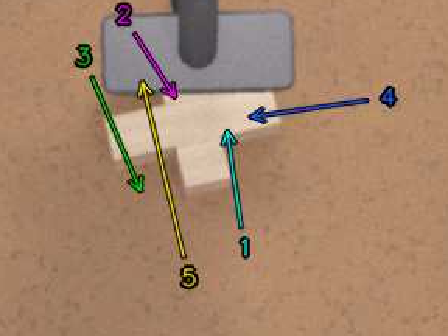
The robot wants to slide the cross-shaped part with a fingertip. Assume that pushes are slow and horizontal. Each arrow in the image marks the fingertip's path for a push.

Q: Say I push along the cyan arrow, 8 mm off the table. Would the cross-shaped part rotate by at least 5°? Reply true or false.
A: true

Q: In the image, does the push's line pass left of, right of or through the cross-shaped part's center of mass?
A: Right of it

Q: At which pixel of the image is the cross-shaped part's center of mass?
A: (192, 125)

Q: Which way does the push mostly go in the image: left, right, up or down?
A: up

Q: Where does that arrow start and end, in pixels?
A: From (241, 226) to (227, 131)
